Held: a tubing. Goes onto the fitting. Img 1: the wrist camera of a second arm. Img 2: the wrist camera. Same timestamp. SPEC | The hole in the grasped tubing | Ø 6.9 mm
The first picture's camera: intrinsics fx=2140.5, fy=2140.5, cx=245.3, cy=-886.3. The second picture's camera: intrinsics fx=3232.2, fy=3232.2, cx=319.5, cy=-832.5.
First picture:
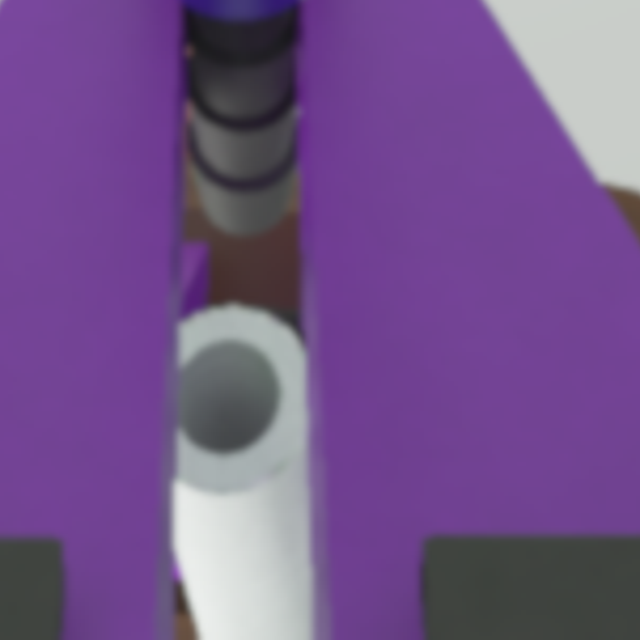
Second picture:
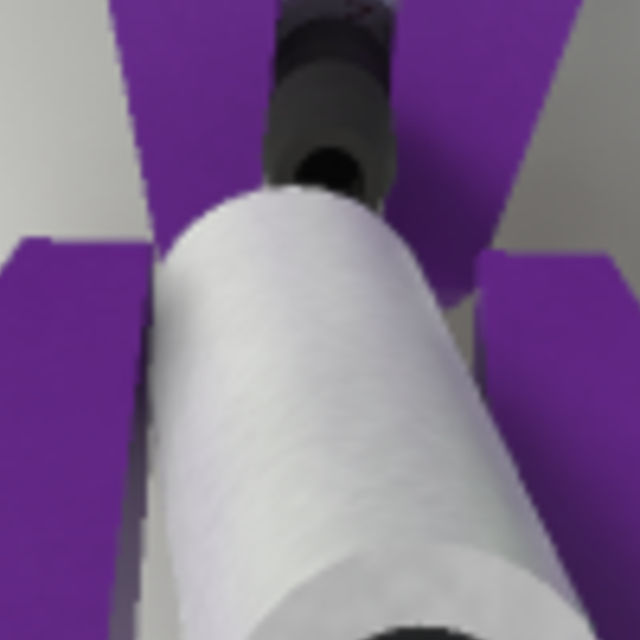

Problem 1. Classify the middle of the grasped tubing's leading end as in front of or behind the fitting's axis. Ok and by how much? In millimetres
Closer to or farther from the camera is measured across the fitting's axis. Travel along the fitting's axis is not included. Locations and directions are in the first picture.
0.3 mm behind

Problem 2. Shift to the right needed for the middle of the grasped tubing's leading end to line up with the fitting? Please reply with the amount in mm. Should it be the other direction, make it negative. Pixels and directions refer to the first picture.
1.5

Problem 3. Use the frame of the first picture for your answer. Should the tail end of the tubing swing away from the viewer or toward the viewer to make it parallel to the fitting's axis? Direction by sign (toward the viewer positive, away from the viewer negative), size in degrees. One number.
0

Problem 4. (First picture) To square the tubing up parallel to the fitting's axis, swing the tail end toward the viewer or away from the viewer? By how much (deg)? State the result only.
0 deg
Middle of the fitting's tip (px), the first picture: (245, 191)
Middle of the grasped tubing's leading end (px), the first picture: (226, 396)
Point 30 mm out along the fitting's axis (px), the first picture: (251, 446)
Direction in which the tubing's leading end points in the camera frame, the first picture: [-0.12, -0.83, -0.55]
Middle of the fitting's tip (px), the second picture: (329, 183)
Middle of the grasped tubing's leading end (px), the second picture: (287, 333)
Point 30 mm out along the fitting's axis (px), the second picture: (327, 378)
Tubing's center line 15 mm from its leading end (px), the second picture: (326, 461)
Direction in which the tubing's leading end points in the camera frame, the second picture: [-0.10, 0.07, 0.99]
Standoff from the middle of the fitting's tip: 23.9 mm
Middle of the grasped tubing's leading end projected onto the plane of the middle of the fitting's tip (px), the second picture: (295, 185)
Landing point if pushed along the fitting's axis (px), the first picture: (219, 187)

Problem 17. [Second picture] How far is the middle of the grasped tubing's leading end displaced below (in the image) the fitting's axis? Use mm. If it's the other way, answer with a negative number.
0.1
